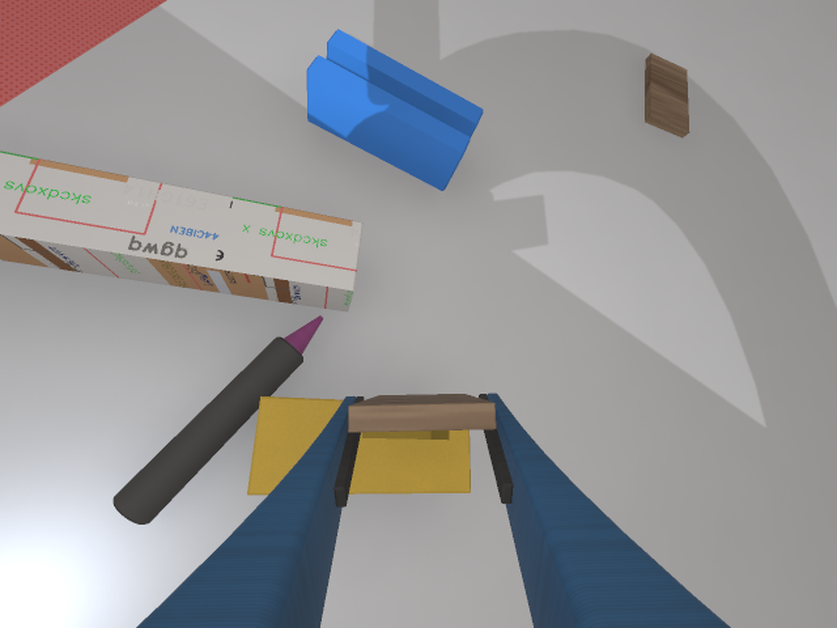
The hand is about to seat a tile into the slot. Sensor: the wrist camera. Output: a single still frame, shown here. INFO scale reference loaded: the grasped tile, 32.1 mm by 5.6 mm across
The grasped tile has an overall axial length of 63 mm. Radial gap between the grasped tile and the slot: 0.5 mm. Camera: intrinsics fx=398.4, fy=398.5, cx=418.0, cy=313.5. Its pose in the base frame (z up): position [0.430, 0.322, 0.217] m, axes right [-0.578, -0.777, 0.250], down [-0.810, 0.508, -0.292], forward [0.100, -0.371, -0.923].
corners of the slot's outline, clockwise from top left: x=363, y=419, x=449, y=421, x=449, y=439, x=362, y=438
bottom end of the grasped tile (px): x=421, y=402
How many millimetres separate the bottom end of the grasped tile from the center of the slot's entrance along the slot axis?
Unclear from nearly end-on: probably 0 to 12 mm. A side view would settle it.
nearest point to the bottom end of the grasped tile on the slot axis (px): x=409, y=429
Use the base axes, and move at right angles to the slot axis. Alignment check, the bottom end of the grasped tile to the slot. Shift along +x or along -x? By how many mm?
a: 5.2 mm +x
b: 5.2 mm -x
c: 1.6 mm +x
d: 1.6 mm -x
b
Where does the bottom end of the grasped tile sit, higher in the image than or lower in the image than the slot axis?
higher
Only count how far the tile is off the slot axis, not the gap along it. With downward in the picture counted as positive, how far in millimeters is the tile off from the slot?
-9.8 mm
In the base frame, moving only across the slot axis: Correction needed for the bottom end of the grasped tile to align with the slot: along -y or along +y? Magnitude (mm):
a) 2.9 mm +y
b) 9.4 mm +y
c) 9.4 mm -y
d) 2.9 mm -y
b
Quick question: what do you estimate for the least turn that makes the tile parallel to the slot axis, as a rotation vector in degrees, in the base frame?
[17, -2, 0]
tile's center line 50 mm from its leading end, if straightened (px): x=471, y=384
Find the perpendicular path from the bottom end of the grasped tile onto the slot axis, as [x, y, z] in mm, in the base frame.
[-5.2, 9.4, 0.0]
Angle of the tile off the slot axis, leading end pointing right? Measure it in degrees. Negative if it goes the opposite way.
15
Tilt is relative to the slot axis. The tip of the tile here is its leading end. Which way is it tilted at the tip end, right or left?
right
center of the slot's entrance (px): x=406, y=429
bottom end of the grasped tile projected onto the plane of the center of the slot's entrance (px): x=418, y=403
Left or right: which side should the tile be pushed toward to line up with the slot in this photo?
left
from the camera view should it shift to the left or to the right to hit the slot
to the left
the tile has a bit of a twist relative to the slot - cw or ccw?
ccw
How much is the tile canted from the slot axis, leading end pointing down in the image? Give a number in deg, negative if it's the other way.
-8
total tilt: 17 deg
